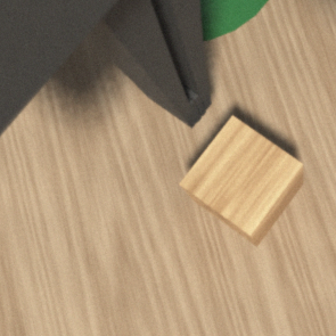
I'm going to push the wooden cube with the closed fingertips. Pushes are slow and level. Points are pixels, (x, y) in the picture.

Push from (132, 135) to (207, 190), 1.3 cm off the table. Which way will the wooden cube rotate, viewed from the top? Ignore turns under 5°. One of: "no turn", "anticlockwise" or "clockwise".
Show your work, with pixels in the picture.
In the picture, it goes mostly right.
The center of mass is at (245, 184).
The push's line passes below the center of mass.
Pushing right, below the center of mass, turns it counterclockwise.
Answer: anticlockwise
